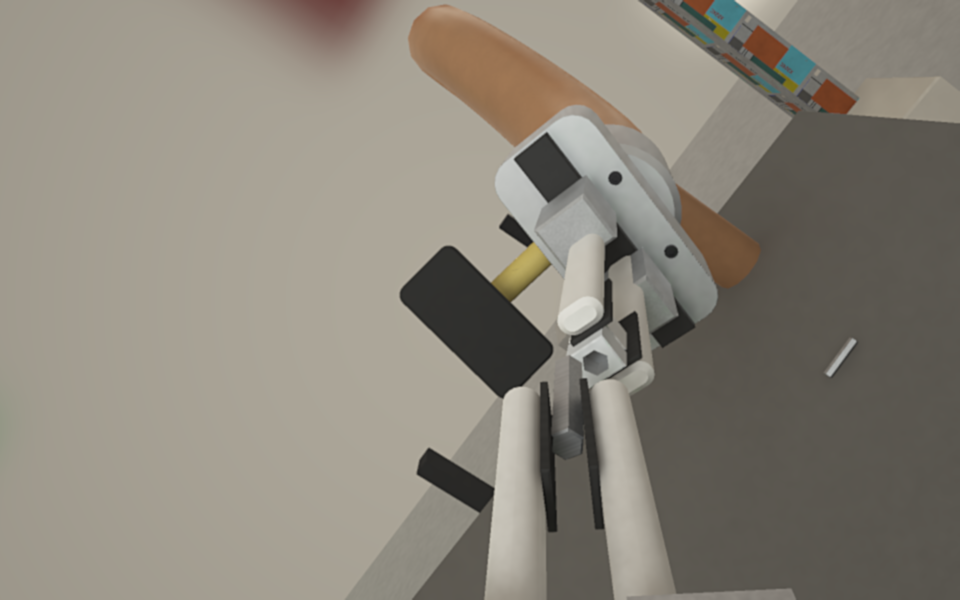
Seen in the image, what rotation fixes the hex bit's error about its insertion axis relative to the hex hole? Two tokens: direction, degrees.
anticlockwise 11

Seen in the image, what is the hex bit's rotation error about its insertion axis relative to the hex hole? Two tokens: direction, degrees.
clockwise 11

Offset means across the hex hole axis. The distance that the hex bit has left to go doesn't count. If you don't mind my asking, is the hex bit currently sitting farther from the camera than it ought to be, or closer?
closer

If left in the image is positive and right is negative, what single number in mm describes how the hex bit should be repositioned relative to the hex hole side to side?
-5.9 mm

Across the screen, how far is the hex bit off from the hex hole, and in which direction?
5.9 mm to the left

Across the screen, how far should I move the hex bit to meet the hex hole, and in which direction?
5.9 mm to the right

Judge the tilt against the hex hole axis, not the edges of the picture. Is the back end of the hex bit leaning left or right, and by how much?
Right, 4°

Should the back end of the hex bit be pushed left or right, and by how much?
Left, 4°
